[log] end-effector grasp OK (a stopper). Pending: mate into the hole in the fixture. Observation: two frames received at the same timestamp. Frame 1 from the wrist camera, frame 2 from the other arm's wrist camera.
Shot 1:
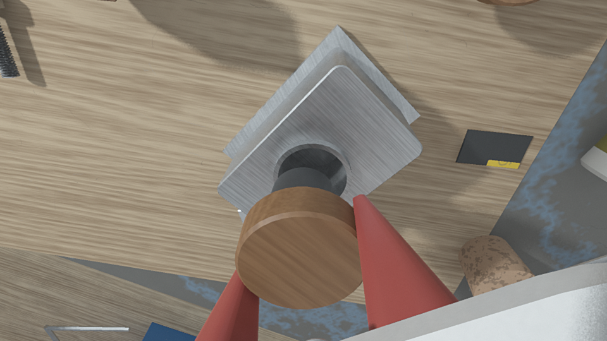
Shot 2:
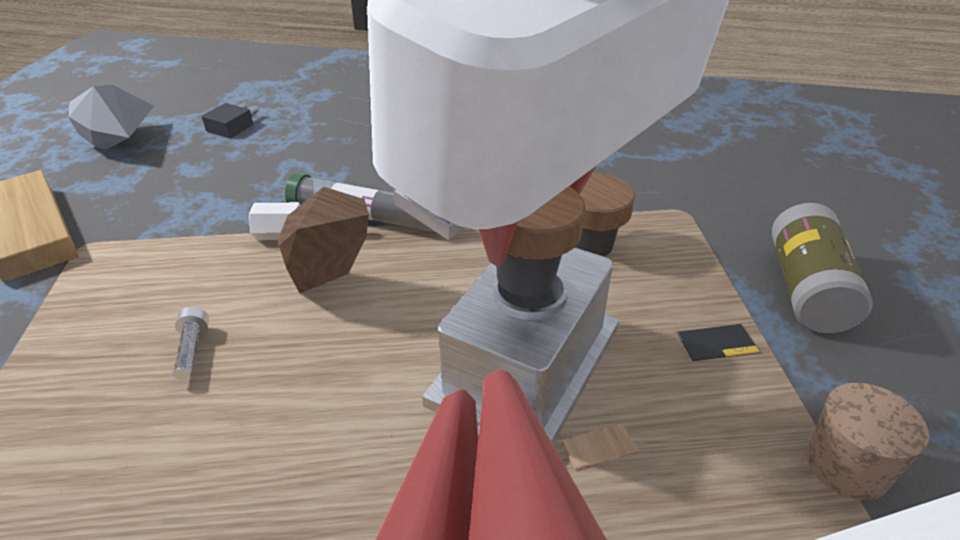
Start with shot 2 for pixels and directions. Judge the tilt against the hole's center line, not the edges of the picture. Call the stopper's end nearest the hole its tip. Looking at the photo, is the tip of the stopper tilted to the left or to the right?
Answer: To the left.

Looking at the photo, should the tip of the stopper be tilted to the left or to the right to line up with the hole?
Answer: To the right.

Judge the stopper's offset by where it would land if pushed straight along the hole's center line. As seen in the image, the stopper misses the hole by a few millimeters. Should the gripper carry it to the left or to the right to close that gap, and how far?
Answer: To the right, 2.3 mm

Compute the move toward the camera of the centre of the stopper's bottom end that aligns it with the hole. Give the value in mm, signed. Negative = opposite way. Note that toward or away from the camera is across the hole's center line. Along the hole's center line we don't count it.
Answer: -3.3

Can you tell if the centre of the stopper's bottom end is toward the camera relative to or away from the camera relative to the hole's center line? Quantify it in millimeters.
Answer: Toward, 3.3 mm

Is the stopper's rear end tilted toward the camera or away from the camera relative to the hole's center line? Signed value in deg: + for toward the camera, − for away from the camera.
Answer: -1
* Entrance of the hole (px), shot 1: [312, 179]
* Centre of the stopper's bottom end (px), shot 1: [303, 194]
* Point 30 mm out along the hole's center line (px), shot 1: [308, 226]
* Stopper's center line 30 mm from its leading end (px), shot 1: [302, 248]
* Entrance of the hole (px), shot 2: [530, 286]
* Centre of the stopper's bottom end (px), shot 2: [525, 277]
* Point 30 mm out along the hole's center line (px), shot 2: [534, 230]
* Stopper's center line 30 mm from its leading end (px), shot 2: [532, 218]
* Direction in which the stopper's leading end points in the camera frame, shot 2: [-0.05, 0.78, 0.63]
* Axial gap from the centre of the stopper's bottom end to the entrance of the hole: 7.8 mm
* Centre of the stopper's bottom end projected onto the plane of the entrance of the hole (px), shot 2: [524, 291]
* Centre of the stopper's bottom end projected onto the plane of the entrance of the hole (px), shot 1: [304, 183]

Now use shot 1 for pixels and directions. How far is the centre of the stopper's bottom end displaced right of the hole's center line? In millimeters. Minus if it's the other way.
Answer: -3.1

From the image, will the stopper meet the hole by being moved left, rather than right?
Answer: No

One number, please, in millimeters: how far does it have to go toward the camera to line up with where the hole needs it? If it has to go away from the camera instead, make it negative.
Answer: +2.6 mm

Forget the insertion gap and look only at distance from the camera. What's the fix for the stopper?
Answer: Move it toward the camera.
